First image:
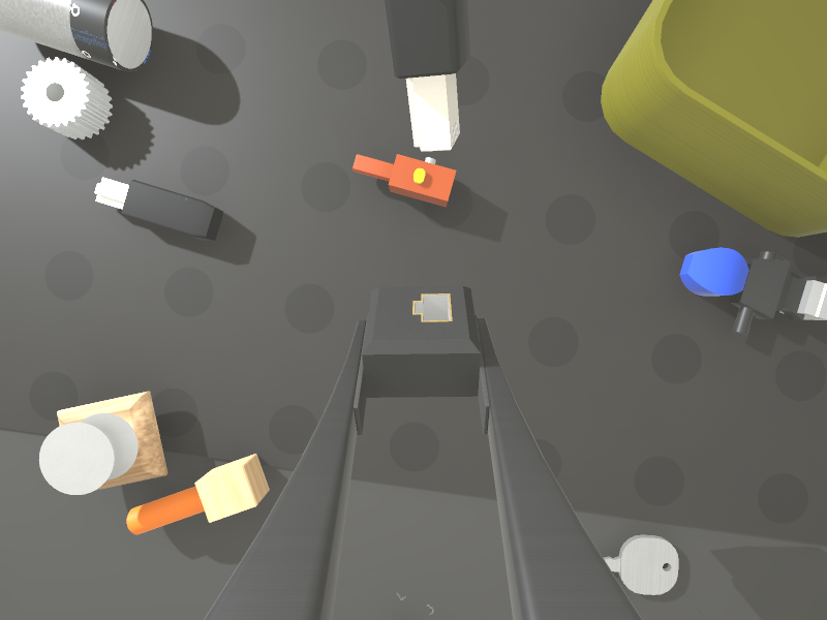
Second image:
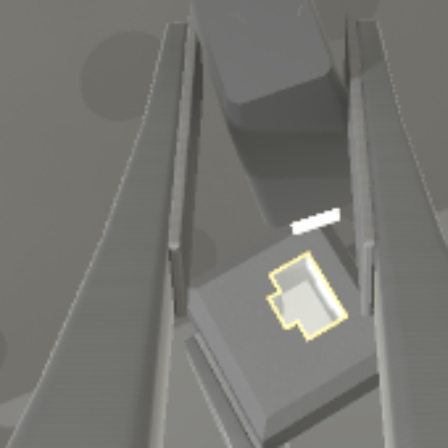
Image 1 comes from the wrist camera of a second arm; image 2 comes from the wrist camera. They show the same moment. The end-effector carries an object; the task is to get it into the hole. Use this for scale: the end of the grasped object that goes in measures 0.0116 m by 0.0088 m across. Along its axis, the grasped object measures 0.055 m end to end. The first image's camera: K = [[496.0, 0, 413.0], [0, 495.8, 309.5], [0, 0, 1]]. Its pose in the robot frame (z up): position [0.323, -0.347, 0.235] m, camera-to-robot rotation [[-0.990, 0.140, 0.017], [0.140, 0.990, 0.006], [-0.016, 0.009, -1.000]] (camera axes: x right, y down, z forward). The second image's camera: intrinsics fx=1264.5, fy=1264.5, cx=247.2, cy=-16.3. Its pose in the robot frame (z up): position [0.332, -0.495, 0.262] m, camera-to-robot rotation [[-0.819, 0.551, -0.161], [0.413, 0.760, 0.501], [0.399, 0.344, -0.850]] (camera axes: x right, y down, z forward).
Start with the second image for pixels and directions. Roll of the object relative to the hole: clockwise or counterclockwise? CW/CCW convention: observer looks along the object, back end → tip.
Clockwise
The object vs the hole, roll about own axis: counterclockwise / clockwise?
Clockwise
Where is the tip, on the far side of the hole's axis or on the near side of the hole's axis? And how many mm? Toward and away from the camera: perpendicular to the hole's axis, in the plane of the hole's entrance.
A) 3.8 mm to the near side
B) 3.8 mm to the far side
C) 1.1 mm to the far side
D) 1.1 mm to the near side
B
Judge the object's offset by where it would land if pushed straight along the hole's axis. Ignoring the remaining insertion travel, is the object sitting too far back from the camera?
Yes.
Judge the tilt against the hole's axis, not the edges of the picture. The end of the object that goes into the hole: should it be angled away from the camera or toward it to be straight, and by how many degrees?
Toward the camera, 2°
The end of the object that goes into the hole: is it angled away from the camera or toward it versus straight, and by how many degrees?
Away from the camera, 2°
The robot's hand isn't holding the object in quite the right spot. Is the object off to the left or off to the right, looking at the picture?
It's off to the left.
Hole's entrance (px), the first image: x=436, y=307
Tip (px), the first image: x=441, y=142
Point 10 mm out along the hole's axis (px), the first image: x=435, y=274
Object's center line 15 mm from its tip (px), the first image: x=434, y=68
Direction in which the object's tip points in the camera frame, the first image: [0.12, 0.82, 0.56]
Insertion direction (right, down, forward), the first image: [0.03, 0.82, 0.57]
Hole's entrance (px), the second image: x=307, y=295
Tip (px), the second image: x=304, y=189
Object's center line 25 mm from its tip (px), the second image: x=287, y=127
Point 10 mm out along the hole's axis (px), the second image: x=308, y=278
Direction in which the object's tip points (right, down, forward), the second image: [0.12, 0.44, 0.89]
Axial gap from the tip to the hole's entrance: 41.4 mm
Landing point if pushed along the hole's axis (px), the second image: x=303, y=272
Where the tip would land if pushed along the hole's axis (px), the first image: x=440, y=299
